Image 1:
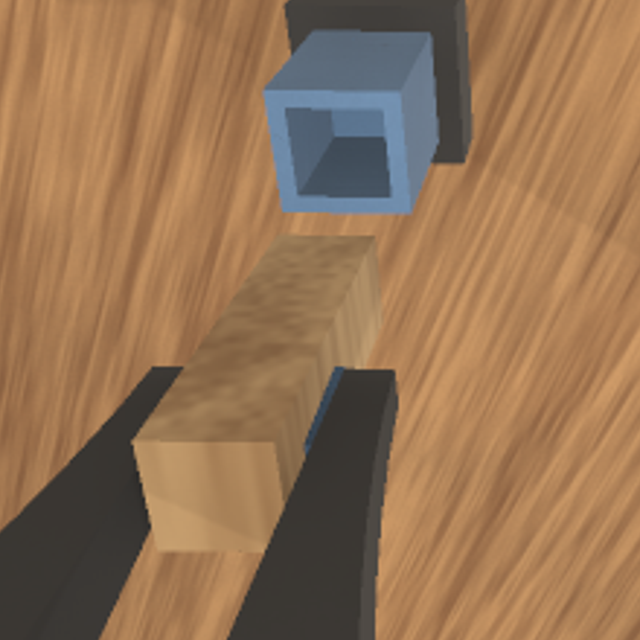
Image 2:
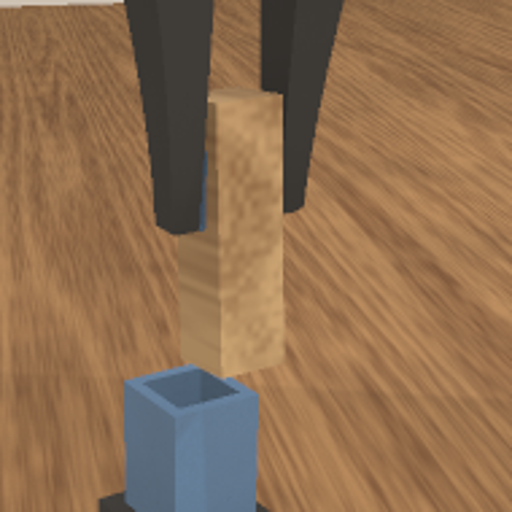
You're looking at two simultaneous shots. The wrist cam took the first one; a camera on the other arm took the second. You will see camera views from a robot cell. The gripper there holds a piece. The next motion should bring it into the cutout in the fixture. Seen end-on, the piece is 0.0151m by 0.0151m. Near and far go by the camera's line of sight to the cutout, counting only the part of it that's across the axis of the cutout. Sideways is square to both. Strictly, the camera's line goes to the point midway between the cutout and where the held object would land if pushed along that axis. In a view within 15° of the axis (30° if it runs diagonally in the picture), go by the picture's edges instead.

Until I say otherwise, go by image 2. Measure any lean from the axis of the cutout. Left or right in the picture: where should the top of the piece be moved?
Right

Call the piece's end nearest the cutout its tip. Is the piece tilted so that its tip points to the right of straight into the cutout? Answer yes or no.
yes

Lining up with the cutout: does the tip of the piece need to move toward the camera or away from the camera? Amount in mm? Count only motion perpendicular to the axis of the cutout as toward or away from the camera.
Away, 13.4 mm

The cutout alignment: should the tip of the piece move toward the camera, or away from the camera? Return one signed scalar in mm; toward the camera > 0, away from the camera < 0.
-13.4

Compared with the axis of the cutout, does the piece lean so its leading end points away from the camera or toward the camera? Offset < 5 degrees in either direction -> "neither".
neither

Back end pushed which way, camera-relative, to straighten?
Toward the camera.

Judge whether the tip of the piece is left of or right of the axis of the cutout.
Right

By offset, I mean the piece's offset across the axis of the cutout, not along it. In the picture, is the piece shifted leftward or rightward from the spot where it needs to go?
It's shifted rightward.

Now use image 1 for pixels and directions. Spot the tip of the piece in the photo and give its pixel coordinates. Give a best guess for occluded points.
(331, 278)

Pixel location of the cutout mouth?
(339, 154)

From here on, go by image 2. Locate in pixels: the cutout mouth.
(190, 387)

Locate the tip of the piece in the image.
(231, 360)

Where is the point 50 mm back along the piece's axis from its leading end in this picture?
(227, 116)

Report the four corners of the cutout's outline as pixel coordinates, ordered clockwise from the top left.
(141, 382), (201, 367), (239, 392), (179, 408)

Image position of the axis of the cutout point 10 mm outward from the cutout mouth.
(190, 345)

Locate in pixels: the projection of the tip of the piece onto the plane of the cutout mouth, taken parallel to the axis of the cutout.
(230, 415)

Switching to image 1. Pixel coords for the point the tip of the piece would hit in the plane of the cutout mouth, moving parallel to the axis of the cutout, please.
(349, 241)
